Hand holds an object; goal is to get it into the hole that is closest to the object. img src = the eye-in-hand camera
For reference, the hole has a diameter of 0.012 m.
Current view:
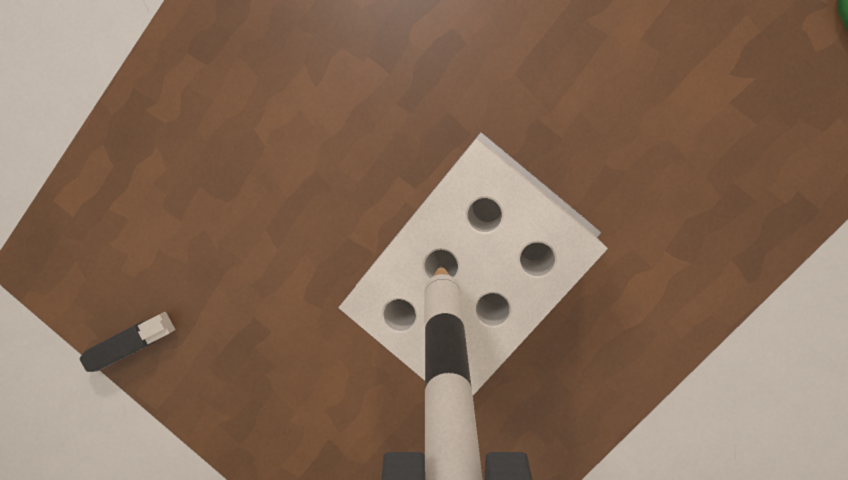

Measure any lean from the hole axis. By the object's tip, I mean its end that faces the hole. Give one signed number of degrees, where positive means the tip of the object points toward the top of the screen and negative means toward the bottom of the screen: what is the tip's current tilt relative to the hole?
14.8

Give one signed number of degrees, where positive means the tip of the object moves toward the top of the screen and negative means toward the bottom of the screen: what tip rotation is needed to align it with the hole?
-14.8

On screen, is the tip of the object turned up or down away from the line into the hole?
up

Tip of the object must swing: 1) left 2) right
2

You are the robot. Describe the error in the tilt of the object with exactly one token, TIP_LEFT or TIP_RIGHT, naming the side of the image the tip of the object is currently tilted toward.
TIP_LEFT
